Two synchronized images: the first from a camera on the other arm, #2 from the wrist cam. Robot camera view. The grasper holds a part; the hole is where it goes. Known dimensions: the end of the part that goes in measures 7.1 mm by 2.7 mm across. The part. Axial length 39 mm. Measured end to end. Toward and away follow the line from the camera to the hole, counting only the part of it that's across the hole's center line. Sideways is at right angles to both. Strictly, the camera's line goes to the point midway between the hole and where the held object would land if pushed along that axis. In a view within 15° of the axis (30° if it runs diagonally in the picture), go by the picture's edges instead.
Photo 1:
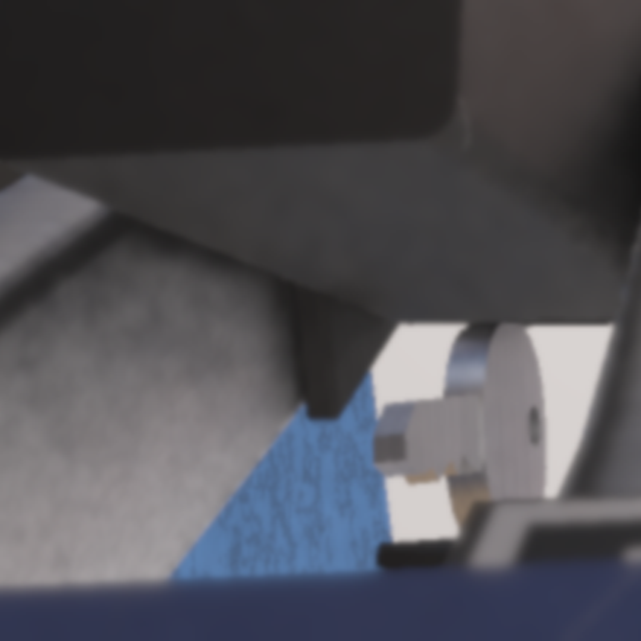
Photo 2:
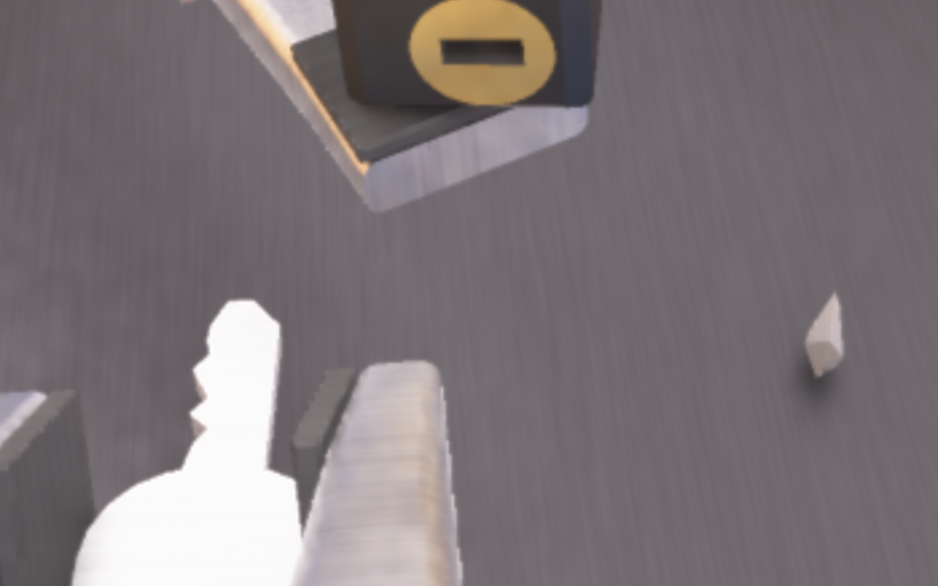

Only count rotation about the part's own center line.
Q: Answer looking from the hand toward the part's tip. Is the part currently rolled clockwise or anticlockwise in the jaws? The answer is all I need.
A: Clockwise

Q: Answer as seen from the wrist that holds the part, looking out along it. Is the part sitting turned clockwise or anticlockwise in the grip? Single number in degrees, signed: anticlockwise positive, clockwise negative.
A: -6

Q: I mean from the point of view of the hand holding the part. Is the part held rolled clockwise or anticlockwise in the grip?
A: Clockwise
